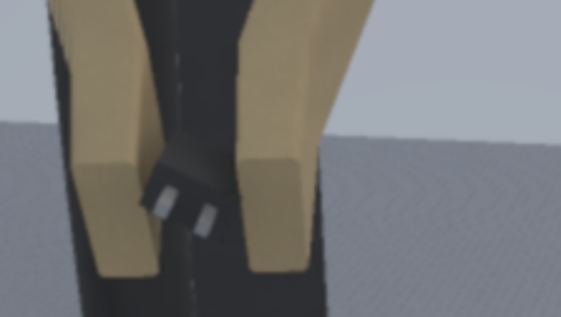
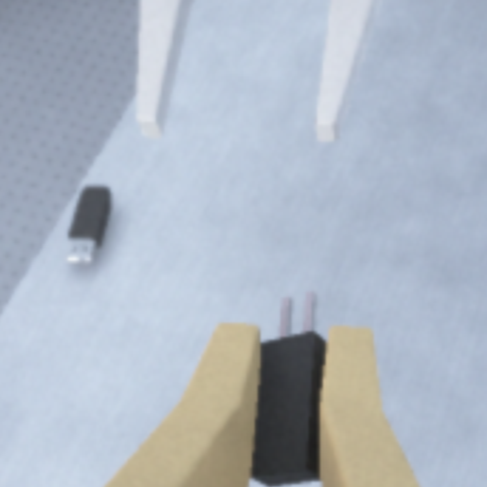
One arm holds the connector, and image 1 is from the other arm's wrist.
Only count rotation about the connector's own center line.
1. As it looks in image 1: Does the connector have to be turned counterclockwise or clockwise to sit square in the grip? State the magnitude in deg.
Counterclockwise, 28°
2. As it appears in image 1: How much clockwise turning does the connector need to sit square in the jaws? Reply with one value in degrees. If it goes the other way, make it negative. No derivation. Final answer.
-28
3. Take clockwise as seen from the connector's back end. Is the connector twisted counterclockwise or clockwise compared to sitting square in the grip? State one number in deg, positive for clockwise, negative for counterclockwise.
-28
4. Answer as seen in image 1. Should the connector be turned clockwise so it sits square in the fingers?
No
